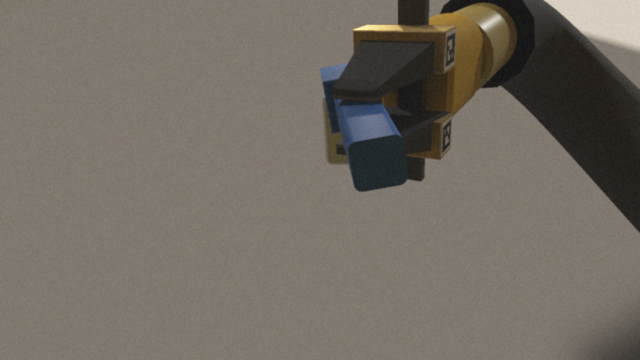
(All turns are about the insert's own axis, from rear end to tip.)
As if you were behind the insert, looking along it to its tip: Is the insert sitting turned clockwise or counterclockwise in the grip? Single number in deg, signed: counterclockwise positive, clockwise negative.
-7

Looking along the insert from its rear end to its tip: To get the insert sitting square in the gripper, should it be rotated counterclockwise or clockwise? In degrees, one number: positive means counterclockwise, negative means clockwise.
7

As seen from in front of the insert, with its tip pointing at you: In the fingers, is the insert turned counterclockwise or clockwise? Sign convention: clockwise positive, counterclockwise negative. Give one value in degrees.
-7

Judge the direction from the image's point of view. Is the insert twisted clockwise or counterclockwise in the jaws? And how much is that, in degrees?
7° counterclockwise
